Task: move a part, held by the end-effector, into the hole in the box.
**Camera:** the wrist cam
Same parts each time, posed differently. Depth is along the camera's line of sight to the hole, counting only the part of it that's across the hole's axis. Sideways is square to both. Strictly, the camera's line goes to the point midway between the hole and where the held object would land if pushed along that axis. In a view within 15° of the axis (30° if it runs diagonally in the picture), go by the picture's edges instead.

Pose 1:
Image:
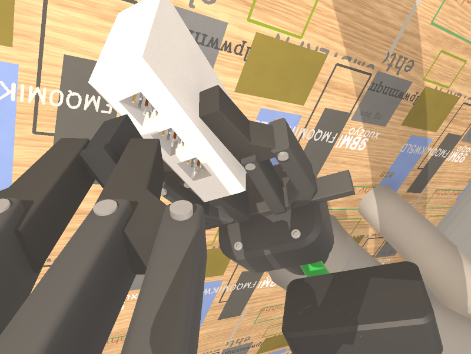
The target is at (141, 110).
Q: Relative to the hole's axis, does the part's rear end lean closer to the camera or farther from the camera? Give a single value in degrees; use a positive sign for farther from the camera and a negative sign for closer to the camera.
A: -8

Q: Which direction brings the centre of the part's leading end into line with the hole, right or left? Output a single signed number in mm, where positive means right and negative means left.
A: 2.5

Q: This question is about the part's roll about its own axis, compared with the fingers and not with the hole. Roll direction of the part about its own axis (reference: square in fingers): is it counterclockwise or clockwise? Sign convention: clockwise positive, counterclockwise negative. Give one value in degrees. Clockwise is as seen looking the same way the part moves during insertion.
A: -21

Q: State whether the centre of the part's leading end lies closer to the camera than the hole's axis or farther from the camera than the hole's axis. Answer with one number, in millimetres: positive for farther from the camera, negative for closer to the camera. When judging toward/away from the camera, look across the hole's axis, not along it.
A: 1.2
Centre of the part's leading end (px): (126, 133)
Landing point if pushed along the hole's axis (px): (133, 110)

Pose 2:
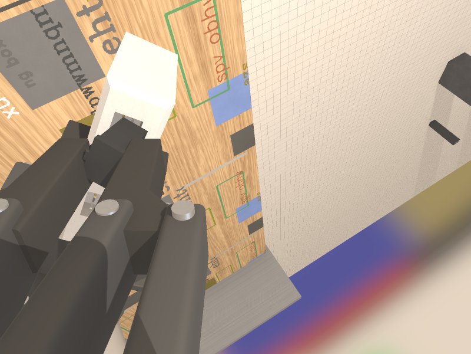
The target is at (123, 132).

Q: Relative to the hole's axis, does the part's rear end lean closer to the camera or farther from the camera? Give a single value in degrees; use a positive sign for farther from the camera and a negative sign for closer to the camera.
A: -3

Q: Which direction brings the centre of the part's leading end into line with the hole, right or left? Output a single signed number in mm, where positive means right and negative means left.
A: -2.2

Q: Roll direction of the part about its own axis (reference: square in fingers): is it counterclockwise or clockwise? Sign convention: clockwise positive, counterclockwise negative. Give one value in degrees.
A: 30

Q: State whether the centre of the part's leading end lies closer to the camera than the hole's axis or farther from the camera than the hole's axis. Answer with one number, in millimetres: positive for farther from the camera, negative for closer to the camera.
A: 0.8
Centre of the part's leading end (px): (129, 138)
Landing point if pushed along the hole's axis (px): (130, 136)

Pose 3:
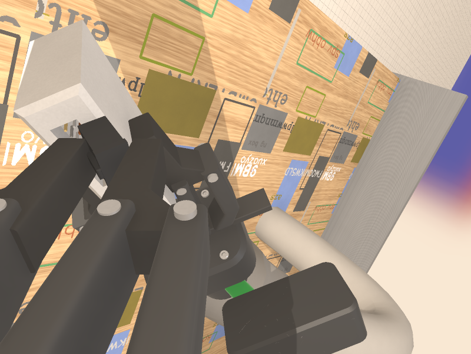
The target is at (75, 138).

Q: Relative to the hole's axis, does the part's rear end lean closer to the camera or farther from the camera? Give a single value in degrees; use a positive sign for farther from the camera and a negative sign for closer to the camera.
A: -11

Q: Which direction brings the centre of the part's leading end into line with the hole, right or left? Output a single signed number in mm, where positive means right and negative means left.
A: -6.3

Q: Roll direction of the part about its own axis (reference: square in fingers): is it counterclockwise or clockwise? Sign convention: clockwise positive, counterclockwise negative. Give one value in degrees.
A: -3

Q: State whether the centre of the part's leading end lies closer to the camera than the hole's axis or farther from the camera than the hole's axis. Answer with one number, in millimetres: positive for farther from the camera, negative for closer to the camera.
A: -3.6
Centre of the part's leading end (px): (97, 136)
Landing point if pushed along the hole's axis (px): (97, 130)

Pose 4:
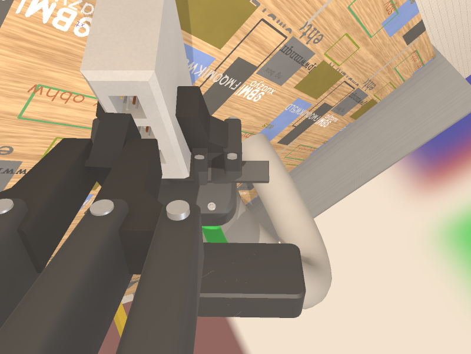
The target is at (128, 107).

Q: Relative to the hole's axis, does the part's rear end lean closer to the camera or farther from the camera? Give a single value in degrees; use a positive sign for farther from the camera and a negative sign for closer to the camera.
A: -1

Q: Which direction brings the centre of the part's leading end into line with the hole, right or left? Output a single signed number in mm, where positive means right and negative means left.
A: 0.8

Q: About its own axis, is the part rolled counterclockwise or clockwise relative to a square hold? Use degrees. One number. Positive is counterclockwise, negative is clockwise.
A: 0

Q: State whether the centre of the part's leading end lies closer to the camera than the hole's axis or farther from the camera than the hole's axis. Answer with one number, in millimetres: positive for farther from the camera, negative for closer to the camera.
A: -2.2
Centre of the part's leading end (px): (122, 124)
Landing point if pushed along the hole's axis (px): (126, 103)
